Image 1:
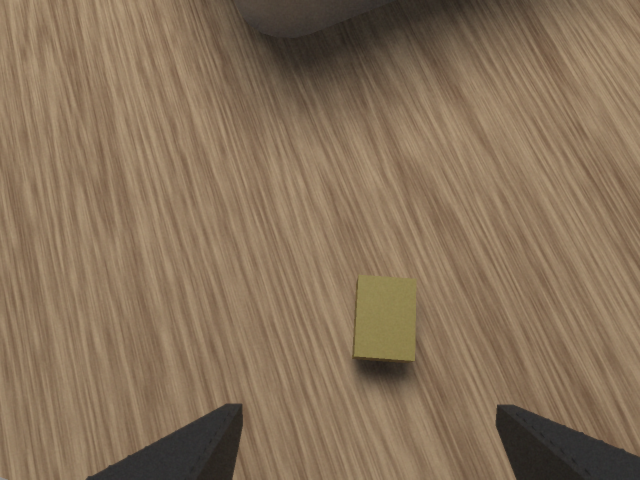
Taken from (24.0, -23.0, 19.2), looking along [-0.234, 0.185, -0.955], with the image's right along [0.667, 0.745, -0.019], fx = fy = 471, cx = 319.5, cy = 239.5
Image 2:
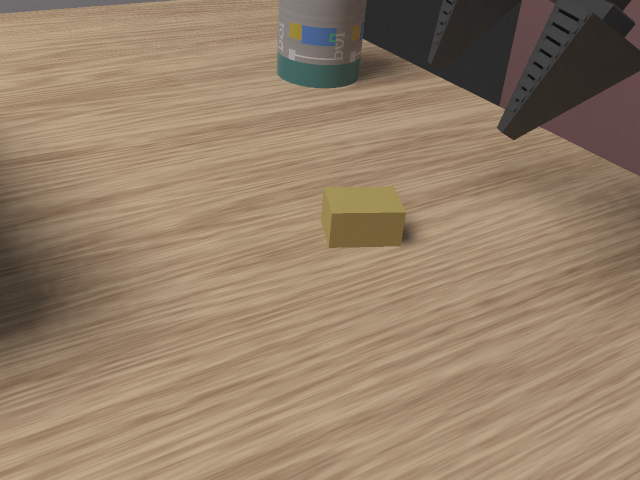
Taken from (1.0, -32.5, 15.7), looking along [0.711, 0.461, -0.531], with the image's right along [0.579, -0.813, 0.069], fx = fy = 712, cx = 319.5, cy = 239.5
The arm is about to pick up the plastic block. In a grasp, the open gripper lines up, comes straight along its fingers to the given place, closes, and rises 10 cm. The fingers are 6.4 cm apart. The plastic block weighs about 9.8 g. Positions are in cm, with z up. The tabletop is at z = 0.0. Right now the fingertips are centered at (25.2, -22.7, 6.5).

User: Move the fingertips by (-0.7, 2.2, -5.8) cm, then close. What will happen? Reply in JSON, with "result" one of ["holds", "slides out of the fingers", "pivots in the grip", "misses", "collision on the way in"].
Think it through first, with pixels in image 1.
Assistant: Open fingertips: (302, 350) and (471, 350)
Their height above the table: 0.7 cm
Way in: clear.
The fingers overlap it by 1.0 cm from their tips.
Width at the pads: 2.1 cm
Once gripped, the pads press on it head-on.
Weight: about 9.8 g
Center of mass: (383, 319)
The pads can hold that.
Answer: {"result": "holds"}

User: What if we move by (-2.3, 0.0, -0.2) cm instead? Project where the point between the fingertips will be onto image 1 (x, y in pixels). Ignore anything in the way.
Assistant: (308, 345)

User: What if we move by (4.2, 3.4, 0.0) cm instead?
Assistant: (587, 453)

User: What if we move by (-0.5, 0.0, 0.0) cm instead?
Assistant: (354, 397)

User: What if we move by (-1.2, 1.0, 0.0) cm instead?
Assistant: (363, 349)
